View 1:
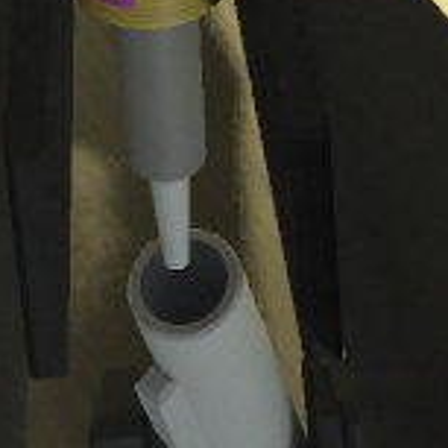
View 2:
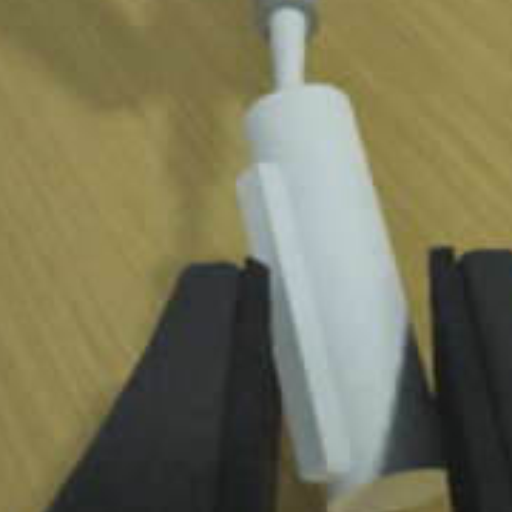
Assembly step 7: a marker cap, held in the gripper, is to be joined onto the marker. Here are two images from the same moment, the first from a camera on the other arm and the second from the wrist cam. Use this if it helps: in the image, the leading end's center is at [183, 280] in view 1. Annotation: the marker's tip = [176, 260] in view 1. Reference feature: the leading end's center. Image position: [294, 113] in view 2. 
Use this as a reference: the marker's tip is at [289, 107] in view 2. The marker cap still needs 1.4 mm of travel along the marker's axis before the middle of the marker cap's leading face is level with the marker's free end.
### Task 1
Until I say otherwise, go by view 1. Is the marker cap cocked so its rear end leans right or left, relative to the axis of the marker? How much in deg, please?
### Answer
11° right
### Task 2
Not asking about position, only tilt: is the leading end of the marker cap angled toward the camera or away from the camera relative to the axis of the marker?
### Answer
toward
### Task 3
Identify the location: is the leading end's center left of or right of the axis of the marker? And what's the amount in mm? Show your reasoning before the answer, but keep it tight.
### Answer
Leading end at [183, 280], marker at [176, 260]
Gap along the axis ≈ 1.4 mm
Pushed straight on, it lands at [182, 267]
Its miss has a component of 5.7 px right
Scale that way ≈ 12.9 px/mm
Offset = 5.7 / 12.9 = 0.4 mm
Answer: 0.4 mm right
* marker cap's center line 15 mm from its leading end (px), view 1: [226, 384]
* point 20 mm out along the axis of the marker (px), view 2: [293, 312]
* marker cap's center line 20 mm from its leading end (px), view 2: [352, 342]
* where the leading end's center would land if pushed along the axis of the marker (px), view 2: [294, 101]
